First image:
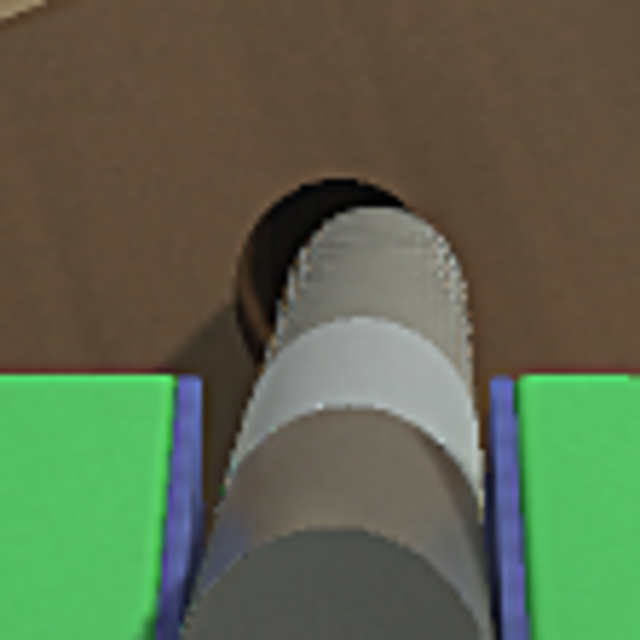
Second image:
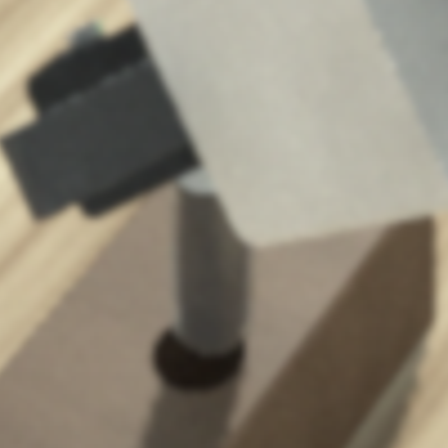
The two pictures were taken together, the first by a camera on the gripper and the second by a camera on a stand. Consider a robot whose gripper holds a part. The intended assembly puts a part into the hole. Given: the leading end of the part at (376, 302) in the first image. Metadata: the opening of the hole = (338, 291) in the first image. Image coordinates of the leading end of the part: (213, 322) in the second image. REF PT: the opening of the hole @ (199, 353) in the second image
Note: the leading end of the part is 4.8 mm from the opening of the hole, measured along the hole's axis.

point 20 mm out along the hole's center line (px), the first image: (324, 324)
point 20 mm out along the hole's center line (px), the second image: (190, 260)
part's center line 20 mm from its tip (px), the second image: (212, 236)
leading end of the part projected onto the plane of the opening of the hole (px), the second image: (215, 344)
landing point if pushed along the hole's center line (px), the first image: (378, 295)
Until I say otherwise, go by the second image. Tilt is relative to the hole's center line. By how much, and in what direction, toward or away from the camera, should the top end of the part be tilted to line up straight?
4° away from the camera
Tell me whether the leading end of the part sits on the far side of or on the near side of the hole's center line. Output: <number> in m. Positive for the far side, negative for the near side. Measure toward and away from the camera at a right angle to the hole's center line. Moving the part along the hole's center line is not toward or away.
+0.001
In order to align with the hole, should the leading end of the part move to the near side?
yes
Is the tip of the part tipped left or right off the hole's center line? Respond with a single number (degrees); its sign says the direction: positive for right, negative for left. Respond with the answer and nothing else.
-3
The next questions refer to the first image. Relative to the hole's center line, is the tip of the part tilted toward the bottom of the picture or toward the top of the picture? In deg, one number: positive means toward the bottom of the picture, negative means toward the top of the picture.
-5
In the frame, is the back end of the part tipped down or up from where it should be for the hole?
down
